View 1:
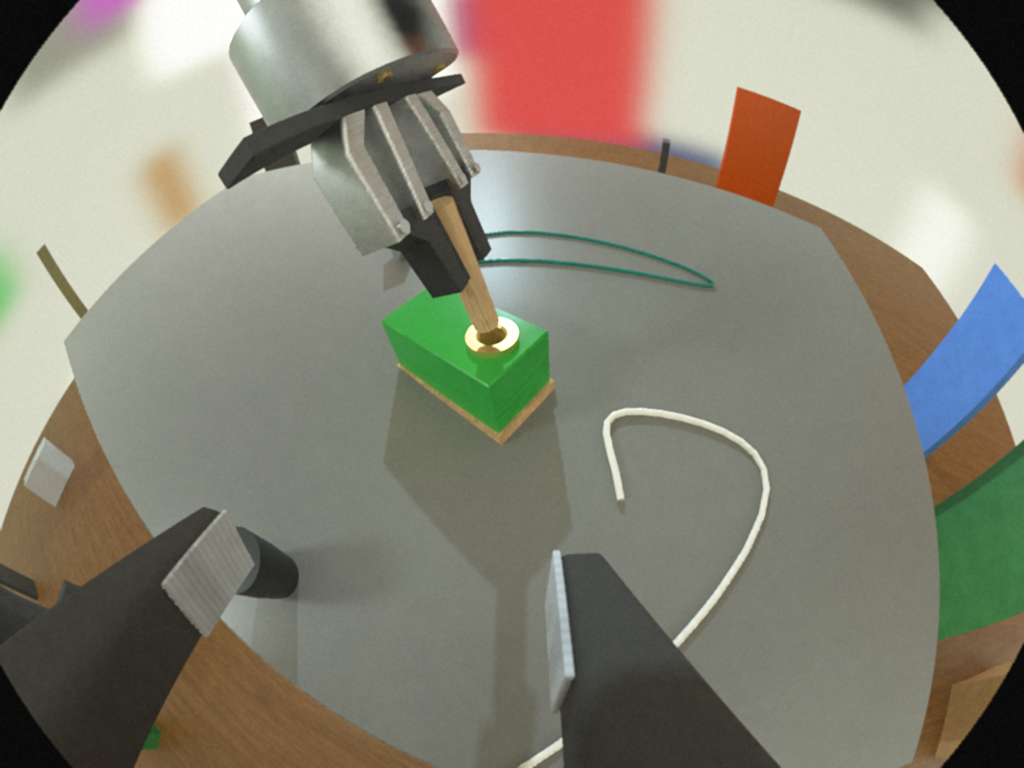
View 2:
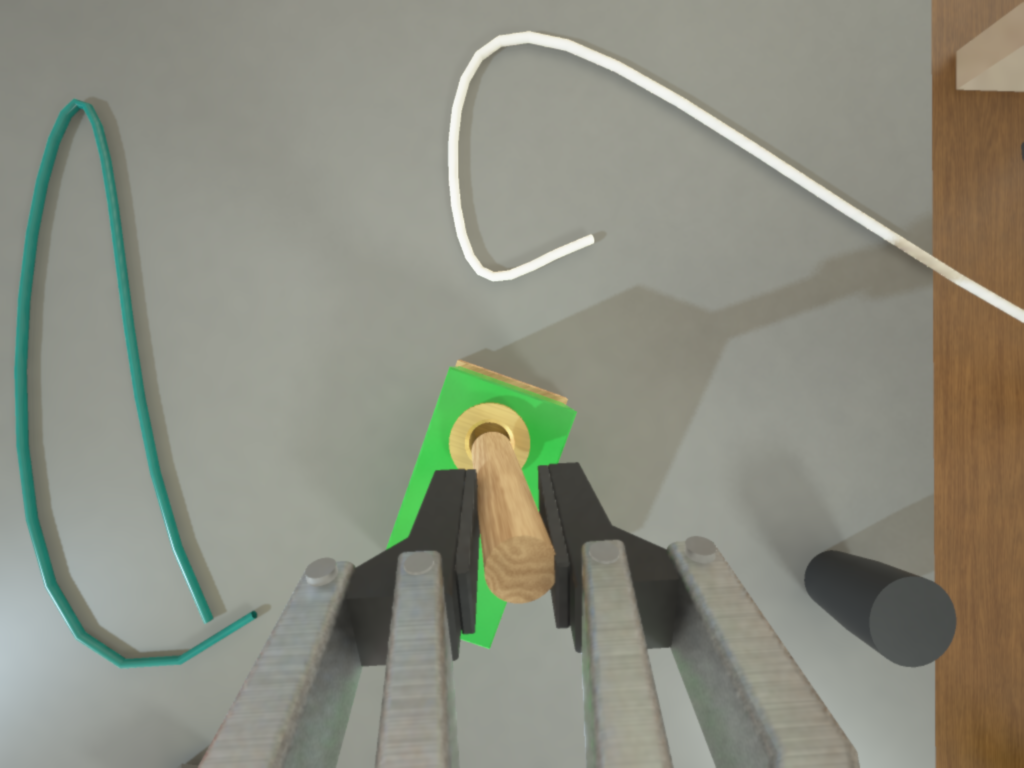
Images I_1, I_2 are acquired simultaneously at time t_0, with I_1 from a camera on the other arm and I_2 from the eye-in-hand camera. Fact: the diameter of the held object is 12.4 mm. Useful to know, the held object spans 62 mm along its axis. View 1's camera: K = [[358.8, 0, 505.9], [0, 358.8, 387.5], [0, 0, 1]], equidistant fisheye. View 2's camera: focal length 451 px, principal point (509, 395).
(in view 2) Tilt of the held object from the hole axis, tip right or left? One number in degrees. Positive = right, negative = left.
-5.7

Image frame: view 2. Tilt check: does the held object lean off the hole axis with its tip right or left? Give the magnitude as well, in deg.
5.7 degrees left

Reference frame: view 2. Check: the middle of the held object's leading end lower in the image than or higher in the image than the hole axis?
Lower

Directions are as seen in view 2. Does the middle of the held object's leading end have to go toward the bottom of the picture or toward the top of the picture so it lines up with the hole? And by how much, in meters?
0.0011 m up

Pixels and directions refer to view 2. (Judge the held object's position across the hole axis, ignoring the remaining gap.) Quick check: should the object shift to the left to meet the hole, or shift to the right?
It should shift to the left.

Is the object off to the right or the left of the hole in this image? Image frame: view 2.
The right

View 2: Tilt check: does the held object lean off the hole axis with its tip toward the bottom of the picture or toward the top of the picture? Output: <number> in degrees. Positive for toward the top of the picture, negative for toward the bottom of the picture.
7.3

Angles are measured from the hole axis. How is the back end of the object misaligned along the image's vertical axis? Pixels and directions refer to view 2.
Tilted down
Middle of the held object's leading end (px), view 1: (486, 323)
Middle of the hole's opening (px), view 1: (491, 334)
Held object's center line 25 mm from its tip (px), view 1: (469, 281)
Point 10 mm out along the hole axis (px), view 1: (488, 318)
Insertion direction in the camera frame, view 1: [0.10, 0.64, 0.77]
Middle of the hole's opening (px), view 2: (489, 443)
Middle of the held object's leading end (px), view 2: (492, 451)
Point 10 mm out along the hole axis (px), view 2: (488, 449)
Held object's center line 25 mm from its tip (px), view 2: (500, 483)
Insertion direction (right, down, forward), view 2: [-0.02, -0.07, 1.00]
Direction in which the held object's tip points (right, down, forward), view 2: [-0.12, -0.19, 0.97]
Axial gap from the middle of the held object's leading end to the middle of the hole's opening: 0.0074 m
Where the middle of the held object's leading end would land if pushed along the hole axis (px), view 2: (492, 447)
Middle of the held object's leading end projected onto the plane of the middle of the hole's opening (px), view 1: (488, 335)
